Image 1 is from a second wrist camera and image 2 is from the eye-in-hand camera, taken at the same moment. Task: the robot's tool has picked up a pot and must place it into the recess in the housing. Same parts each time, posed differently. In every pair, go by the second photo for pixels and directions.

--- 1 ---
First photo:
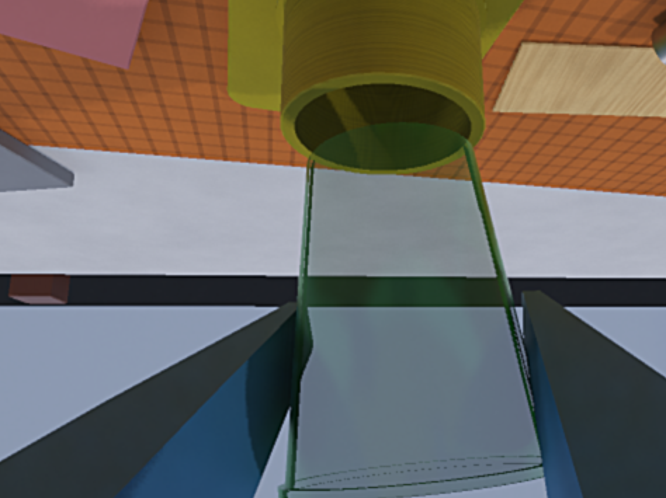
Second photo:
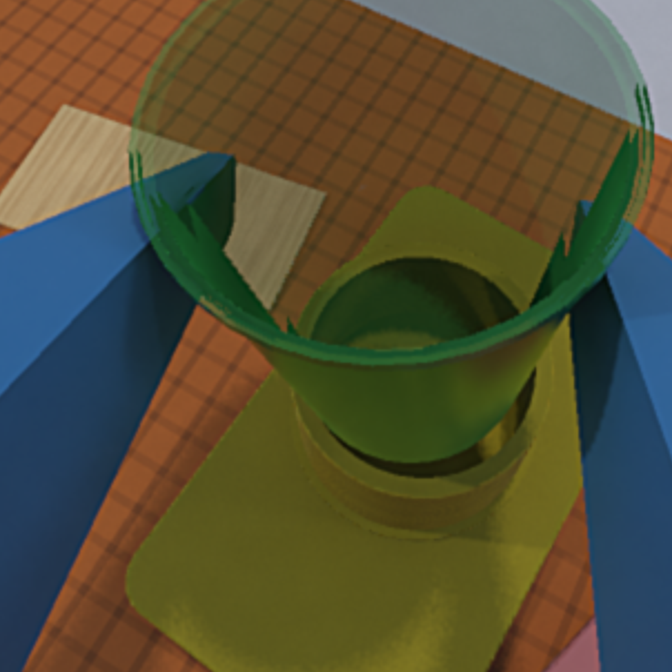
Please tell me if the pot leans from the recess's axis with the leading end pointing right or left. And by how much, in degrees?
Right, 4 deg

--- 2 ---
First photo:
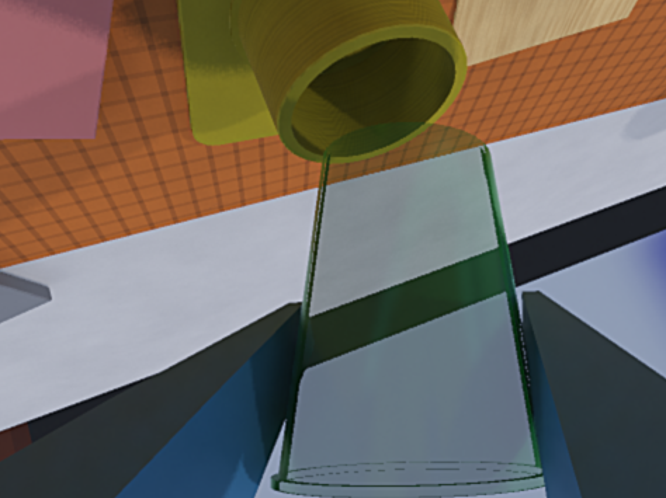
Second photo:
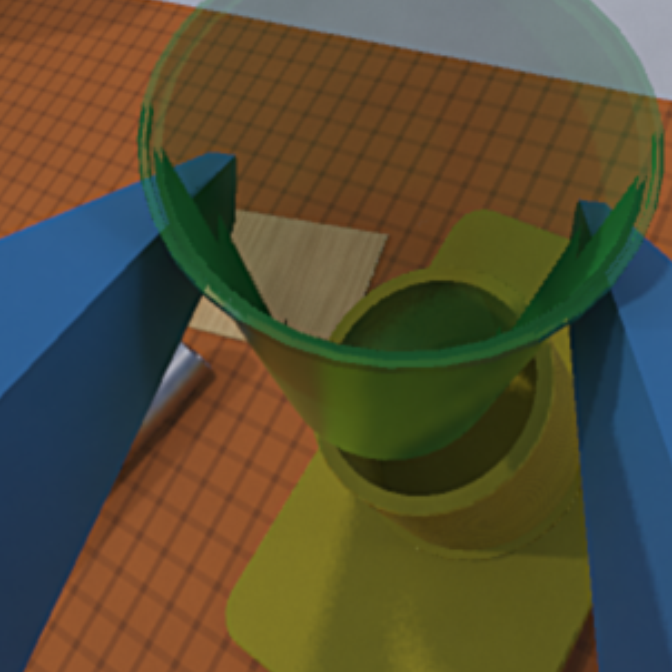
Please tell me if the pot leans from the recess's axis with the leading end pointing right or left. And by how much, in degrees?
Left, 22 deg

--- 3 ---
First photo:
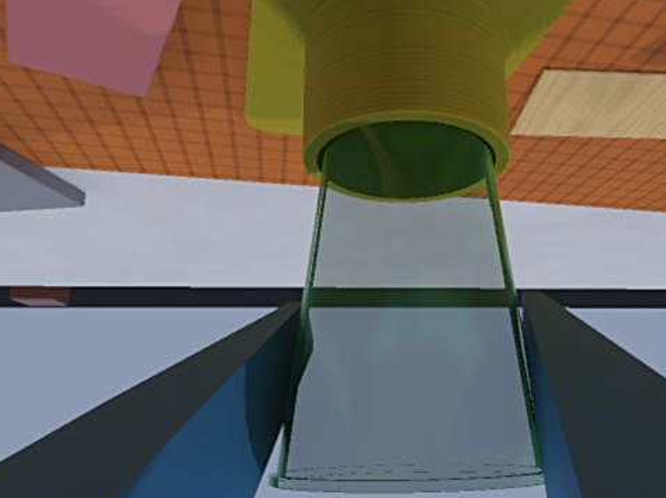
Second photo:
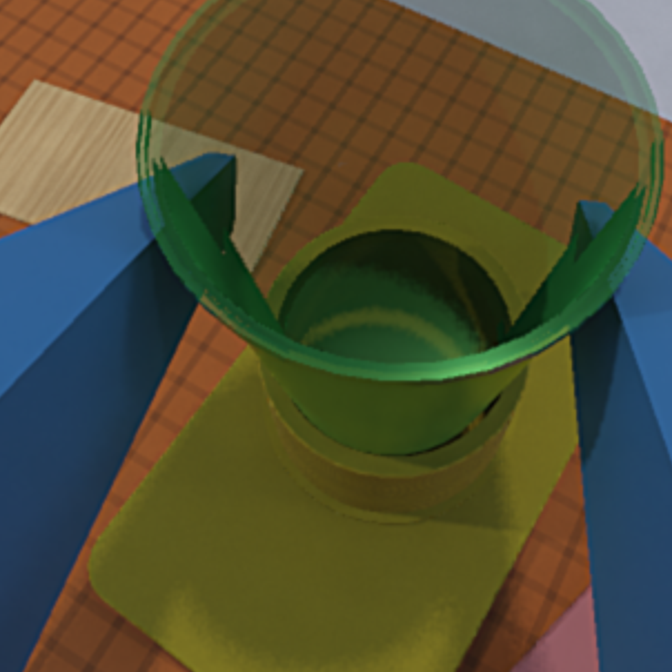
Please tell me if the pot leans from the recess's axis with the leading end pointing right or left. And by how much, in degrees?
0 deg

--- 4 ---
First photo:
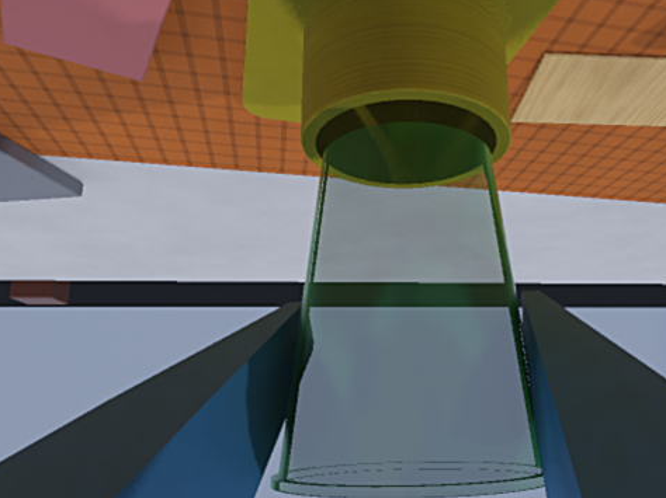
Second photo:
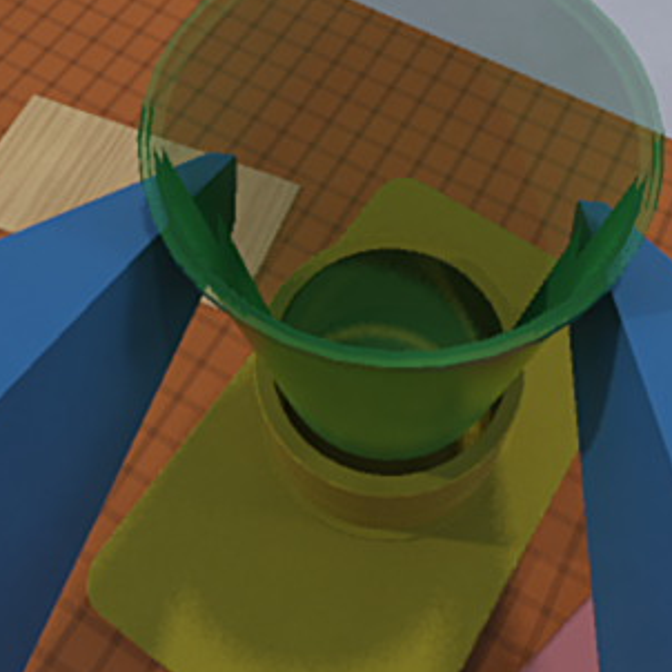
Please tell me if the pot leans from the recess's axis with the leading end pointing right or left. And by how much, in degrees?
0 deg
